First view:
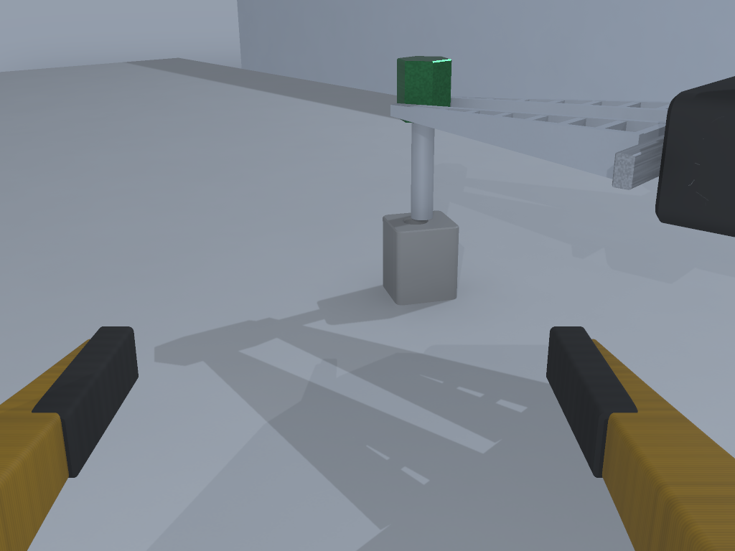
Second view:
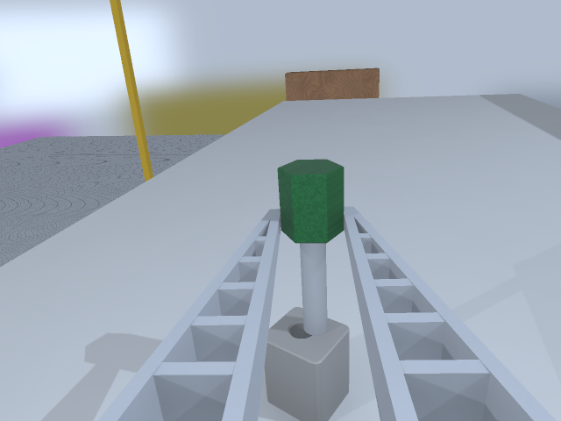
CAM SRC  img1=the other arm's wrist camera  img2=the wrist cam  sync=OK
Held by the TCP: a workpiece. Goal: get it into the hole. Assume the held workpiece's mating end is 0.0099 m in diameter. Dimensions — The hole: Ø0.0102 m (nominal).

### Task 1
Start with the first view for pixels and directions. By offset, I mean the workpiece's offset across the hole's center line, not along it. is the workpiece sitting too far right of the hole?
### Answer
yes

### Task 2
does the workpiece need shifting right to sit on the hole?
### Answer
no

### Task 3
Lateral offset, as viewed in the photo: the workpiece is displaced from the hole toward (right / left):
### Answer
Right

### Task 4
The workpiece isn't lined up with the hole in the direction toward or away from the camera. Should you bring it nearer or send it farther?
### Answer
Nearer
